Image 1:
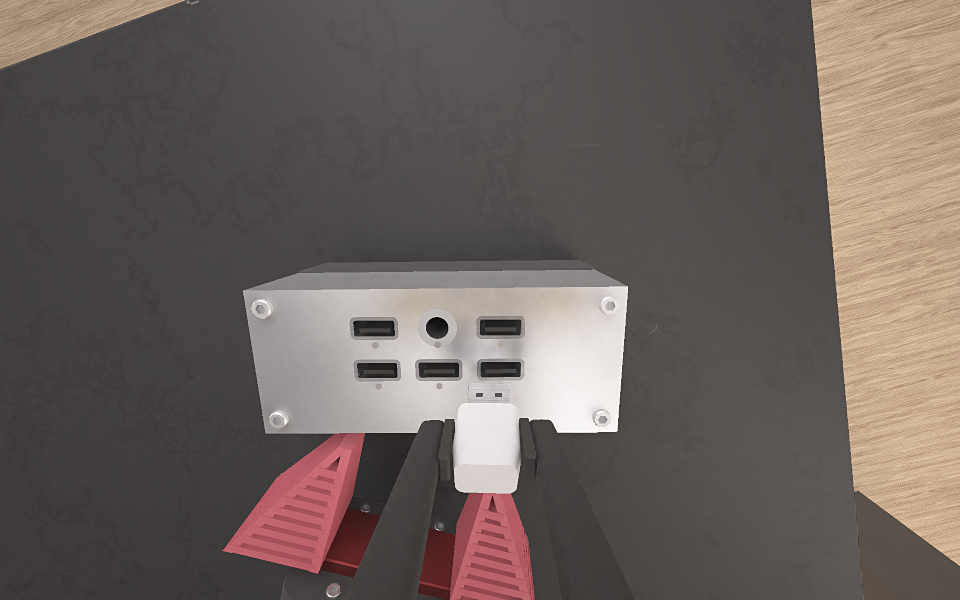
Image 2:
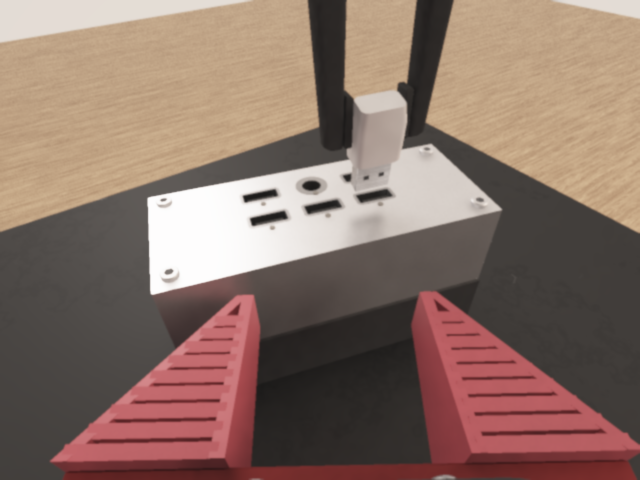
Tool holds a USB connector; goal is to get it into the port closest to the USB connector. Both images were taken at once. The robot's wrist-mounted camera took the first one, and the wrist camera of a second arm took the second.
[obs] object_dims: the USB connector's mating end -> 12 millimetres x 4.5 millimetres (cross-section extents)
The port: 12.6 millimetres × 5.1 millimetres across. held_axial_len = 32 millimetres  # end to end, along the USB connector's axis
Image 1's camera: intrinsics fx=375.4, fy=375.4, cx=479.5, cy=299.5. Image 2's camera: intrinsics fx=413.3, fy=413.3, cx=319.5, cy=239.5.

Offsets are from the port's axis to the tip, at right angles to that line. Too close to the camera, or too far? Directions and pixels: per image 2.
Too close.
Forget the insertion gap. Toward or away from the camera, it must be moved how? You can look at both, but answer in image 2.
Away from the camera
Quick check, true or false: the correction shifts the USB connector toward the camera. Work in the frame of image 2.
False
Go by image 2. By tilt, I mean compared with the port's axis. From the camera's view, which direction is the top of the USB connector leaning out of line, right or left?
Right
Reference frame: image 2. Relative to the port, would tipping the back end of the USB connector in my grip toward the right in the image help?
No
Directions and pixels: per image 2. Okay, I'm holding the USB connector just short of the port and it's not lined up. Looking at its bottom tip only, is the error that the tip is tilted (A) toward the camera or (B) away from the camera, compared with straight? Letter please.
B
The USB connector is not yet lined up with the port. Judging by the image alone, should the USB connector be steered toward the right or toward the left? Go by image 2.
Toward the right
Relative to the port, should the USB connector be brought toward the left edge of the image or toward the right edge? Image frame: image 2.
It should be brought toward the right edge.
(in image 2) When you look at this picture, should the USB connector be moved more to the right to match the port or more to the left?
right
